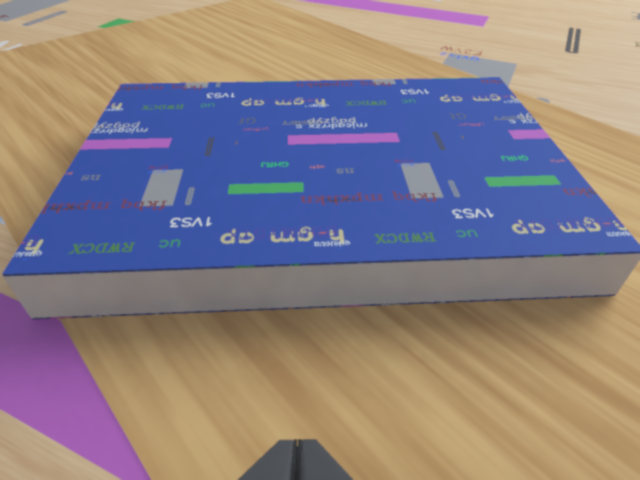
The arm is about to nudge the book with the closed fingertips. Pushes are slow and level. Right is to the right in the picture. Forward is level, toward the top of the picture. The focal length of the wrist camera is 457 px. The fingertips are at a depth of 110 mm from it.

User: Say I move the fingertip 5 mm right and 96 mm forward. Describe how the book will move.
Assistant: It slides along with almost no turn.

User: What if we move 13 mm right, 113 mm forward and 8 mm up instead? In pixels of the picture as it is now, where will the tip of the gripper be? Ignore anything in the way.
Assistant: (337, 171)
